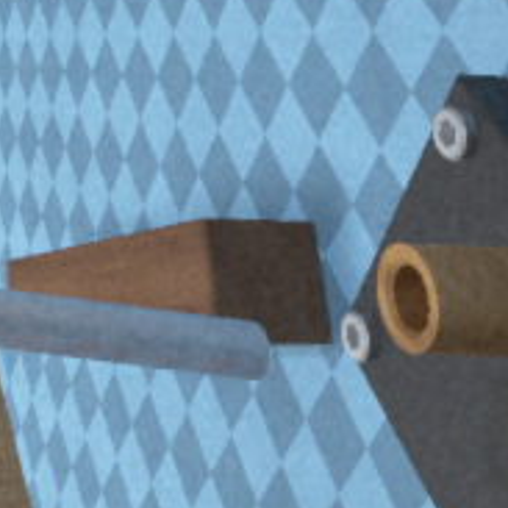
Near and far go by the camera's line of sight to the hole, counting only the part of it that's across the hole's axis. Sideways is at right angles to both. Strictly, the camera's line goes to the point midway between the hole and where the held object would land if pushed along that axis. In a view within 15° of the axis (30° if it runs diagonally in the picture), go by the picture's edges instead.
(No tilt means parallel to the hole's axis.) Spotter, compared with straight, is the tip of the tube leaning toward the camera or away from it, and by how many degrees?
Away from the camera, 5.7°

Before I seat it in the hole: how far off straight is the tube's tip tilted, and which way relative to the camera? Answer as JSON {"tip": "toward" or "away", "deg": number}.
{"tip": "away", "deg": 5.7}

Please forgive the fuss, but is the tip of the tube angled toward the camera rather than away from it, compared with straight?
No

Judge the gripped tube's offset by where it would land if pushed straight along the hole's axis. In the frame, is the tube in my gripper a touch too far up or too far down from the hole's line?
down

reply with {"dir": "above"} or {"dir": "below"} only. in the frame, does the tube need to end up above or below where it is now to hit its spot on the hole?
{"dir": "above"}

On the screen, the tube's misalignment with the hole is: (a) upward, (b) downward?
(b) downward

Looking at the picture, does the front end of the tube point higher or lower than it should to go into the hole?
lower

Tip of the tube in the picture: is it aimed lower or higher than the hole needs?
lower
